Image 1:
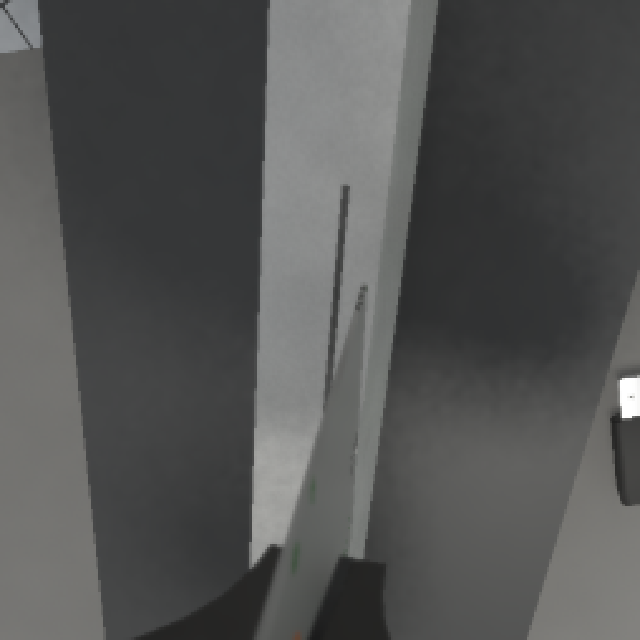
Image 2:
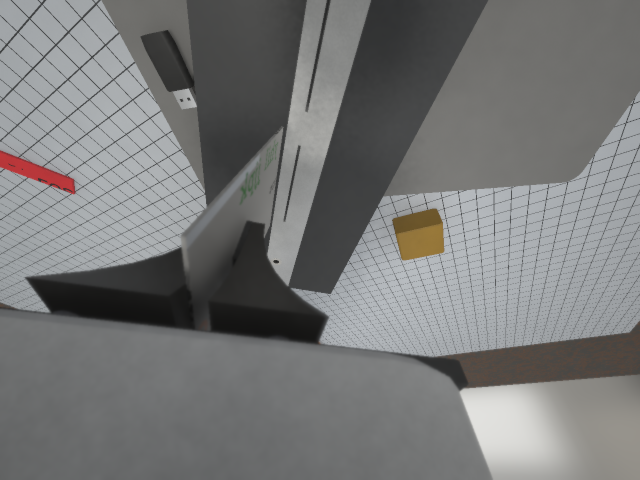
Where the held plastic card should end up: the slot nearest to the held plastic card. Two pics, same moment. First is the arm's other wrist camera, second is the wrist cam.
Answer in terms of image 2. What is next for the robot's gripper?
Swing the held plastic card's rear end 6 deg right and 10 deg away from the camera, pivoting on its leading end. Move the held plastic card 9.0 mm right and 11.6 mm away from the camera. Then guide it straight in.
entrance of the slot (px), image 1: (332, 341)
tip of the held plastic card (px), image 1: (356, 428)
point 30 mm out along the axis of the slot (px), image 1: (290, 375)
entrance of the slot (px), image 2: (290, 188)
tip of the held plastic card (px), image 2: (275, 181)
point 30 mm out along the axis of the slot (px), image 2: (284, 224)
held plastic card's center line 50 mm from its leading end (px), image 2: (242, 238)
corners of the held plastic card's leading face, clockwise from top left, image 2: (281, 129), (283, 130), (270, 223), (268, 222)
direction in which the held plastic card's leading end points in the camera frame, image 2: [0.09, -0.58, 0.81]
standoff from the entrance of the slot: 13.4 mm
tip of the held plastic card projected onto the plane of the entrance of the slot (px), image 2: (278, 167)
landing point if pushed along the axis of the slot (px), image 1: (368, 409)
